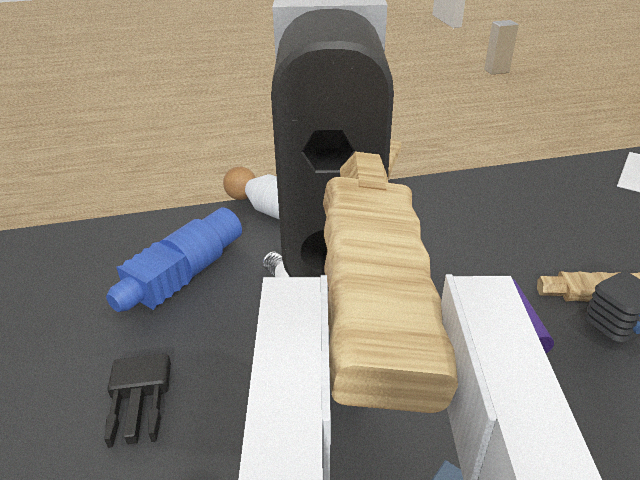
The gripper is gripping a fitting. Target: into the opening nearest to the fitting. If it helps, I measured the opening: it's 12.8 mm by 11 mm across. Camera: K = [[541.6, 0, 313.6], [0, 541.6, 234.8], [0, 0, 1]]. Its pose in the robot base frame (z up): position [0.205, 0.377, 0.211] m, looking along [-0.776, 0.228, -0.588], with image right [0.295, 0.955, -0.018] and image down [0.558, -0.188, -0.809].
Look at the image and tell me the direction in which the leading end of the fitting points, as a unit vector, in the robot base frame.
[-0.95, 0.30, 0.00]
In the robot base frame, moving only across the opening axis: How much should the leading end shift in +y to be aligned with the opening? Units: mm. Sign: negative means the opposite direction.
-7.7
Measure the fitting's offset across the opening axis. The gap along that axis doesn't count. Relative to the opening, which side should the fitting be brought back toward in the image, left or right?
Left
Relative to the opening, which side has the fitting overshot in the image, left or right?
Right
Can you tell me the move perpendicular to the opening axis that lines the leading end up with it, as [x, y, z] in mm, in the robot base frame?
[-2.4, -7.7, -0.6]
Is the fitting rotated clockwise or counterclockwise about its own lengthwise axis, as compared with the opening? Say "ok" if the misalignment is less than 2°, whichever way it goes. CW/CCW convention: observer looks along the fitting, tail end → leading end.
Clockwise
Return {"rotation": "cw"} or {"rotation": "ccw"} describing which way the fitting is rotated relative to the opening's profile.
{"rotation": "cw"}
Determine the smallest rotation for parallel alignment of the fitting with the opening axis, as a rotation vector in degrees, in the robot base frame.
[0, 0, 0]
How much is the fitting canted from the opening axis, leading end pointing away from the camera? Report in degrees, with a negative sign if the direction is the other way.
0
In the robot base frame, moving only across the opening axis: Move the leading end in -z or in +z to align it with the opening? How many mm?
-z, 0.6 mm
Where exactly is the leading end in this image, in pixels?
(363, 170)
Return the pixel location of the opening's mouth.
(328, 151)
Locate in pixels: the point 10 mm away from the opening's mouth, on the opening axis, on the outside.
(329, 171)
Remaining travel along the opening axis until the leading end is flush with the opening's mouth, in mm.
10.8 mm
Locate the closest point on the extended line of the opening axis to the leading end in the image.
(329, 173)
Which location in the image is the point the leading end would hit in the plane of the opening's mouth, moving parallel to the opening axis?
(360, 149)
